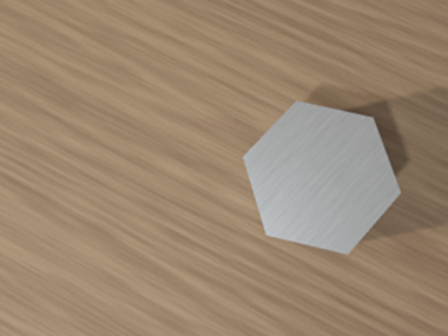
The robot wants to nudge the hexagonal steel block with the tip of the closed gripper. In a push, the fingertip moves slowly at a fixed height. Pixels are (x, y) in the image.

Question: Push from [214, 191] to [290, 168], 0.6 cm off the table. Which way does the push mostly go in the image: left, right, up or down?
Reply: right

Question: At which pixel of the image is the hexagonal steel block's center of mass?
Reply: [315, 179]

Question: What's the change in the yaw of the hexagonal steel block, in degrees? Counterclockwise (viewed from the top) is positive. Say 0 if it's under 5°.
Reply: -31
